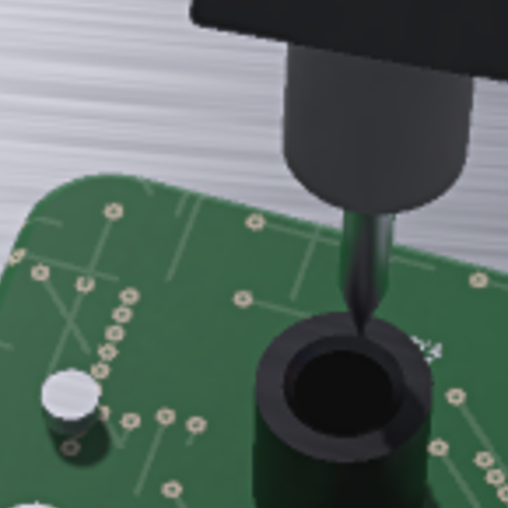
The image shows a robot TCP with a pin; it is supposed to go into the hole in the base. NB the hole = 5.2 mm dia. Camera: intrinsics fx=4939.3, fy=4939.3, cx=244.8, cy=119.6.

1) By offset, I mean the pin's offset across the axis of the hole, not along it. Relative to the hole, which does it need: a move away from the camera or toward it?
toward
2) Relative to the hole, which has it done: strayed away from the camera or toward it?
away
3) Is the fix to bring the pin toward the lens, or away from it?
Toward the lens, 3.3 mm.
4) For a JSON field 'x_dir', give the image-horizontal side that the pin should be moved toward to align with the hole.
left
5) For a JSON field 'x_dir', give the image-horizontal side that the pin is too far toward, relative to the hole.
right
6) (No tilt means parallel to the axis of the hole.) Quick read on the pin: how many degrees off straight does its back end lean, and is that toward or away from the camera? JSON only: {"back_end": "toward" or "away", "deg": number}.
{"back_end": "away", "deg": 6}
